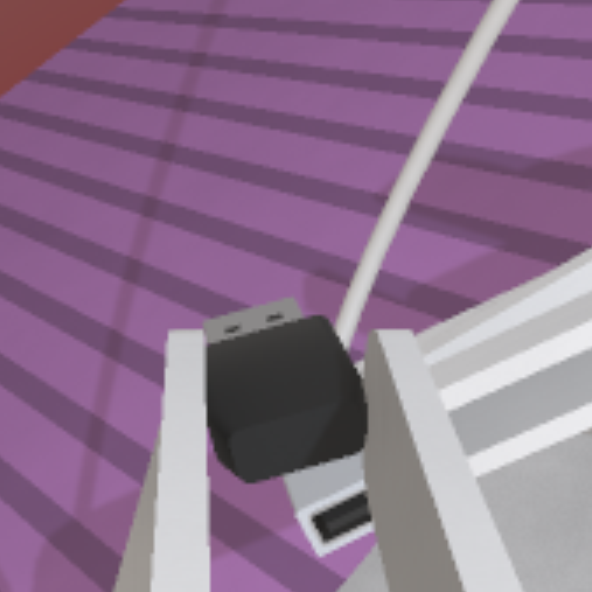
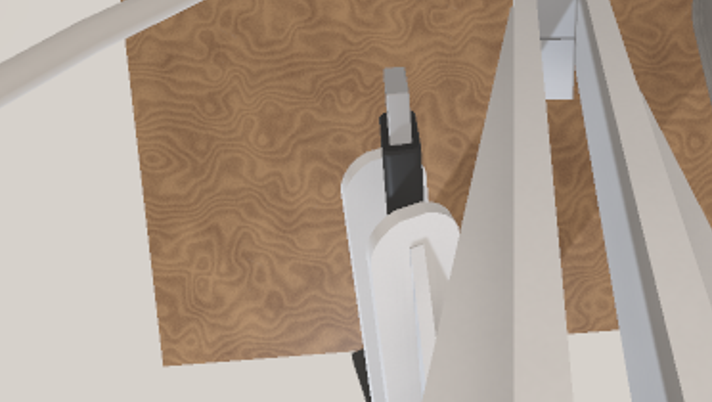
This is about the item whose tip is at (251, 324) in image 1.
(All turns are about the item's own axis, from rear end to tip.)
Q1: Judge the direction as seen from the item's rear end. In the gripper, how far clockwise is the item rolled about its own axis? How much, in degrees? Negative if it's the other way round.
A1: -14.1

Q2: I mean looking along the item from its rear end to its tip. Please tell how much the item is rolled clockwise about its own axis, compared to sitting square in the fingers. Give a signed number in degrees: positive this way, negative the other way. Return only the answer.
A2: -14.1
